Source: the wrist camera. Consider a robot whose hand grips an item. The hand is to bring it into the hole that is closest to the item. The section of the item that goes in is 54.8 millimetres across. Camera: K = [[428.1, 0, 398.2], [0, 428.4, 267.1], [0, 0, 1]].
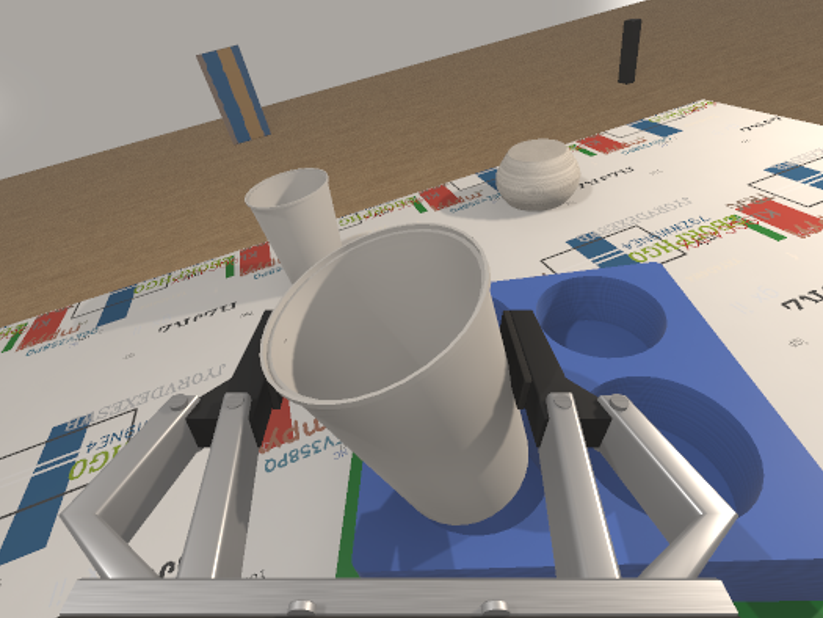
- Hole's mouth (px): [471, 453]
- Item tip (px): [459, 451]
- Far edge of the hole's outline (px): [459, 391]
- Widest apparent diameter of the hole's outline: 154 px
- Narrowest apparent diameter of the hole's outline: 144 px
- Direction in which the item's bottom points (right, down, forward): [0.38, 0.74, 0.56]
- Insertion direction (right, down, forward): [0.19, 0.80, 0.57]
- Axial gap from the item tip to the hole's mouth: 5.4 mm
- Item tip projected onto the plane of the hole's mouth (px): [461, 459]
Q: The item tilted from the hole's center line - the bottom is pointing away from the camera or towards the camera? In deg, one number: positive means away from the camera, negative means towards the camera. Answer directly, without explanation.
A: 1
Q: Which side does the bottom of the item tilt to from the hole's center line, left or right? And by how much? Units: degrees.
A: Right, 11°
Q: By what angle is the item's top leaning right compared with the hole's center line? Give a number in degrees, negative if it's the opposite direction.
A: -11
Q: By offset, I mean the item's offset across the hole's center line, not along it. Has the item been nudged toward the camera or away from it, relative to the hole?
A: Toward it
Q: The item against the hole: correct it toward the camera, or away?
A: away
